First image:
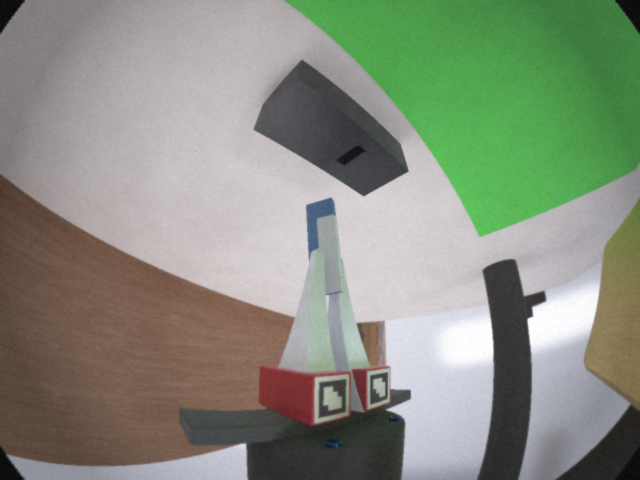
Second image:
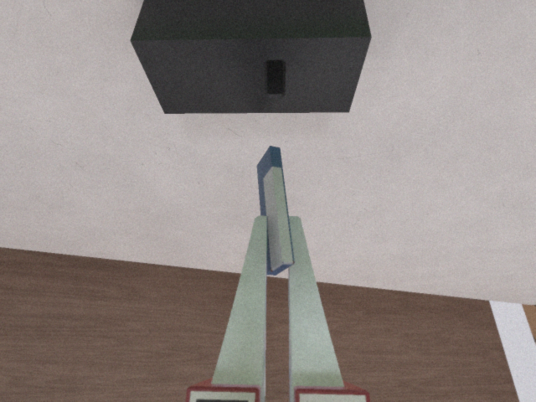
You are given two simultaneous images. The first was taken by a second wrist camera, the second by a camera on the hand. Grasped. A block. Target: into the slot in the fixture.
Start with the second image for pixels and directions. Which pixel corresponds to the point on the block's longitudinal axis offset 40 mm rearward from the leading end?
[277, 251]

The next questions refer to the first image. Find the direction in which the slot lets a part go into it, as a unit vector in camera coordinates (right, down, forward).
[0.02, -0.89, 0.45]

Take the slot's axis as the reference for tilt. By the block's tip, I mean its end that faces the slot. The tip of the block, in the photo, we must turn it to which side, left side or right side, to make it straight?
right

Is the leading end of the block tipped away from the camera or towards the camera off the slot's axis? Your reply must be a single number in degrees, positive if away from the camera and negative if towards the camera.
-3.4

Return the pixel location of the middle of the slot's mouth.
[350, 157]

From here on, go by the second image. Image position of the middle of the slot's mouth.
[275, 80]

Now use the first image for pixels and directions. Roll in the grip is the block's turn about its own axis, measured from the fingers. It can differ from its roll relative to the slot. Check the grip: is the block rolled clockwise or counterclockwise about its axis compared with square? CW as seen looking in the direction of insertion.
Clockwise

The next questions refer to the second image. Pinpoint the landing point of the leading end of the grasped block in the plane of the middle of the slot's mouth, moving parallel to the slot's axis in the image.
[268, 117]

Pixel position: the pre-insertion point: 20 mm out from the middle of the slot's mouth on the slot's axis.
[274, 121]

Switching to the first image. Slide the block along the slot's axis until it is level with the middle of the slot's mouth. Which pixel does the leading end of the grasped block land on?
[320, 173]

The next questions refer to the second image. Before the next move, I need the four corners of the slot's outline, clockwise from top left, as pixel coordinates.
[266, 62], [283, 62], [282, 95], [267, 95]

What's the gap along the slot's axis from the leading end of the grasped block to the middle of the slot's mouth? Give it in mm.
20.3 mm

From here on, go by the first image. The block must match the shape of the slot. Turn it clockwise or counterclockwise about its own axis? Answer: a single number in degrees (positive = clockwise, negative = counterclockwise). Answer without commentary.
-24.8

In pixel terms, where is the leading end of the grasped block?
[320, 202]

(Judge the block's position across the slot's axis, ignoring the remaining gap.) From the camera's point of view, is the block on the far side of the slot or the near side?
The far side

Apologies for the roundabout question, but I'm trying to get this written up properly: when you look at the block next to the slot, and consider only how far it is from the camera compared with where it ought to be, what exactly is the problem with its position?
It's too far from the camera

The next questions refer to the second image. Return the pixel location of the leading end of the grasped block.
[267, 156]

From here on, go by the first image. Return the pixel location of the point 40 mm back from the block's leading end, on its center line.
[326, 279]

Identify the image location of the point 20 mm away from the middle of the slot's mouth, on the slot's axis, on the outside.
[353, 186]

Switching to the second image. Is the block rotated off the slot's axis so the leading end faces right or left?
Left
